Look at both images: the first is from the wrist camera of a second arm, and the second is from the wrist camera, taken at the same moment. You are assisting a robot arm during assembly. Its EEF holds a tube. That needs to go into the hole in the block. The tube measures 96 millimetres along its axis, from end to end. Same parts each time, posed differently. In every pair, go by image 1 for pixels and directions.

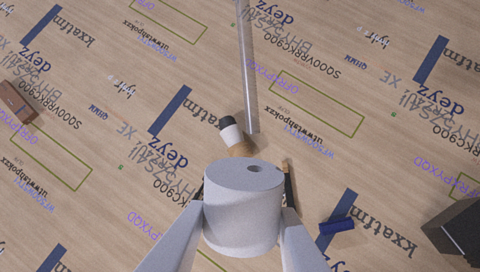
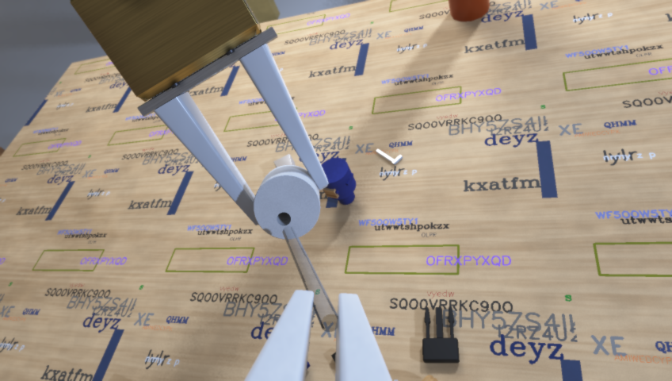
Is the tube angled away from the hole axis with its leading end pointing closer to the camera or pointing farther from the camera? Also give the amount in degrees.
Closer, 6°
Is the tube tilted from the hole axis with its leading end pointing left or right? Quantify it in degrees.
Right, 9°
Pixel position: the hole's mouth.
(255, 168)

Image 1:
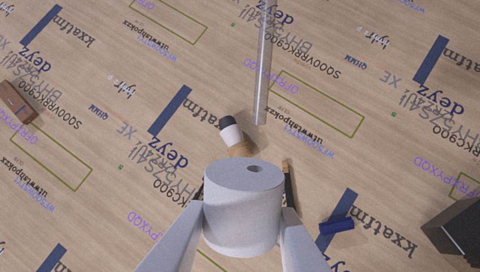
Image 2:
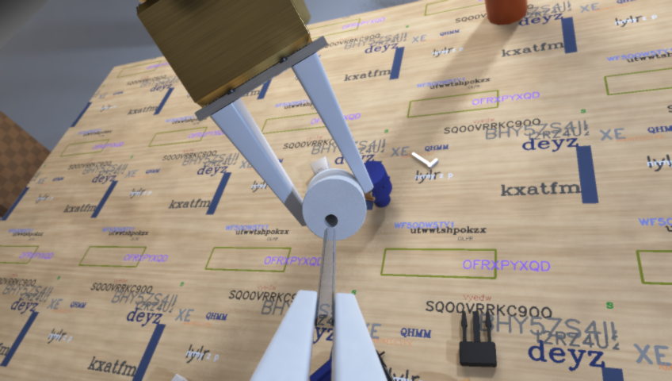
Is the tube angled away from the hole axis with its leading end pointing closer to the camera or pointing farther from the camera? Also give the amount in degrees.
0°
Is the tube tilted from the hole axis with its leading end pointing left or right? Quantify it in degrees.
0°
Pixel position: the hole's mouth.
(255, 168)
